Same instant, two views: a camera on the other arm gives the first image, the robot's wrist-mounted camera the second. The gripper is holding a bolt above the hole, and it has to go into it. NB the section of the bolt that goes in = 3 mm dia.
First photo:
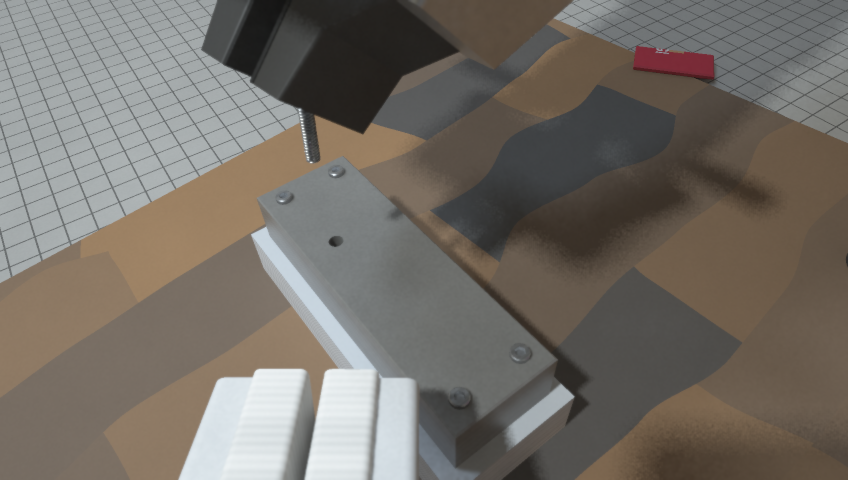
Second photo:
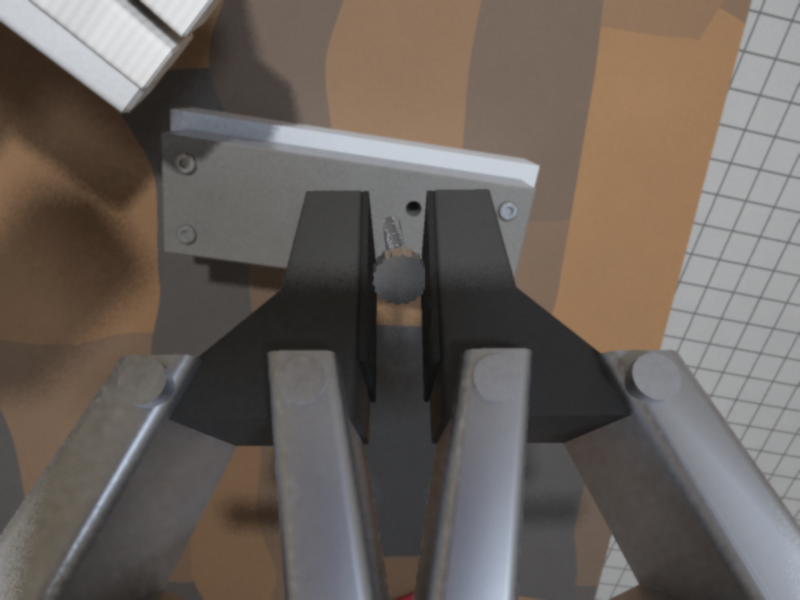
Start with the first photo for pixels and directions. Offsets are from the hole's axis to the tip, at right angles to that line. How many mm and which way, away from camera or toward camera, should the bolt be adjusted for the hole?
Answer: 6 mm away from the camera.
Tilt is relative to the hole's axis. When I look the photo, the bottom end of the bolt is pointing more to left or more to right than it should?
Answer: left
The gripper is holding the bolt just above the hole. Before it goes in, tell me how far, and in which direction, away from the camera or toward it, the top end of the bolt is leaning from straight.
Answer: 5 degrees, away from the camera
